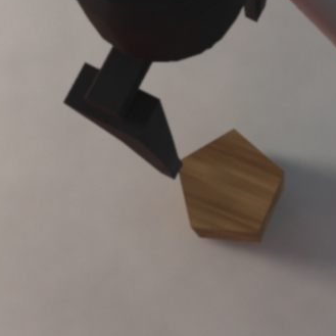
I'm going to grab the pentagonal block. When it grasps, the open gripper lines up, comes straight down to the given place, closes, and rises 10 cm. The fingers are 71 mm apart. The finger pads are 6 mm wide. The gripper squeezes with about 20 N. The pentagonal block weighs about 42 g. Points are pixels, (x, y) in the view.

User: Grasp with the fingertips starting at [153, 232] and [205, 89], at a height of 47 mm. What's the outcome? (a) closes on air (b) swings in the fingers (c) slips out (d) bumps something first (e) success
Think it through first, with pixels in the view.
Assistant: Way in: clear.
Between the pads: nothing. They close 5 mm short of it.
Answer: a
